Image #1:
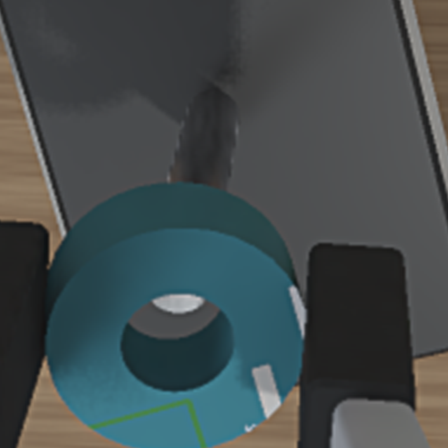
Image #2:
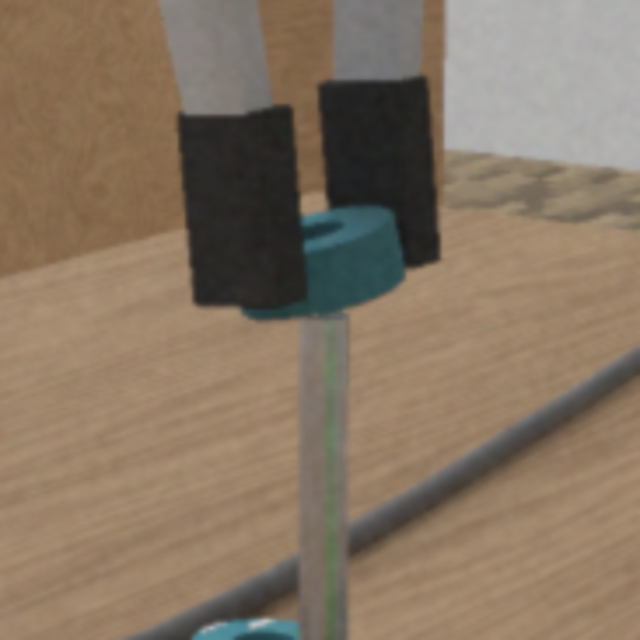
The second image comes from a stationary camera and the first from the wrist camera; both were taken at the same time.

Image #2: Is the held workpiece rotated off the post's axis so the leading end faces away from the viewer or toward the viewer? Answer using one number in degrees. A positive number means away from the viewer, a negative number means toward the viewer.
2
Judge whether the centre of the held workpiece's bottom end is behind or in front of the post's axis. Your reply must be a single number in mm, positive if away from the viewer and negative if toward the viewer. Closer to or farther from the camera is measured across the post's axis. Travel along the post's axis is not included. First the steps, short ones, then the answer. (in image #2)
Image #2: leading end at (323, 295), post at (324, 315)
Image #1: leading end at (170, 292), post at (177, 278)
Let g be the gap along the axis, d the offset away from image #2's camera, and s the offset to the right in image #2
s ≈ -0.1 mm
In image #2 it looks 2.8 mm out along the axis: 0.98 g + 0.21 d = 2.8
In image #1 it looks -0.4 mm across the axis (right is positive): -0.72 d - 0.69 s = -0.4
Solving: g = 2.7 mm, d = 0.7 mm
Final answer: 0.7
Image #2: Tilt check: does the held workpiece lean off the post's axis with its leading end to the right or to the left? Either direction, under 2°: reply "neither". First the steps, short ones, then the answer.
Leading end at (323, 295)
10 mm back along its center line: (307, 226)
If it were straight, that would be at (324, 223)
The difference has a component of 16.5 px to the left
At about 7.29 px/mm, that's 16.5 / 7.29 = 2.3 mm
Its back end leans asin(2.3 / 10) = 13° that way, so its leading end points to the right
Final answer: right
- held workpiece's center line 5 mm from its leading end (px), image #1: (174, 320)
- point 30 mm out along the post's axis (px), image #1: (149, 407)
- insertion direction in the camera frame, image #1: [0.04, -0.26, 0.96]
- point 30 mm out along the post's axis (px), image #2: (325, 99)
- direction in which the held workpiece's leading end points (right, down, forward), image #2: [0.21, 0.92, 0.34]
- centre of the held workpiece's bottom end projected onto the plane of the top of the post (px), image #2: (323, 314)
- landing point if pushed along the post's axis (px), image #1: (173, 282)
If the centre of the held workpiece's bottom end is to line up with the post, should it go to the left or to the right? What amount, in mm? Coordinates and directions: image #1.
0.4 mm right
